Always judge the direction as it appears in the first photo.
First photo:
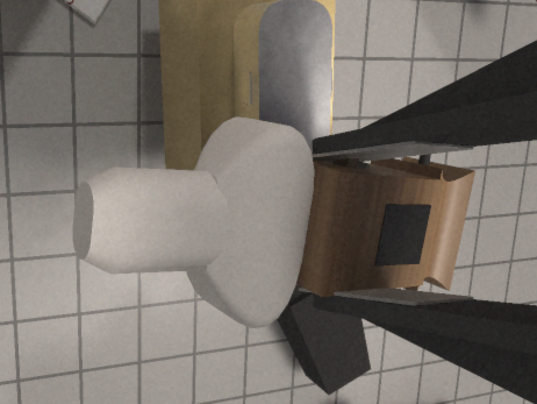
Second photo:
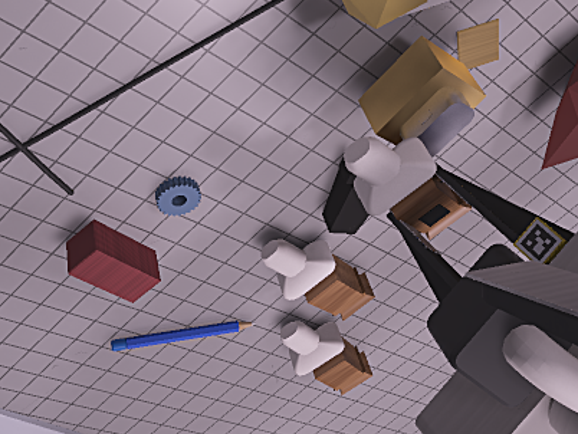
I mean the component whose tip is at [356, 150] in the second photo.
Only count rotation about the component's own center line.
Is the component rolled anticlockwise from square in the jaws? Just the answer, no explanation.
No

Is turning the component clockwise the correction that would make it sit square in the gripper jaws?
No
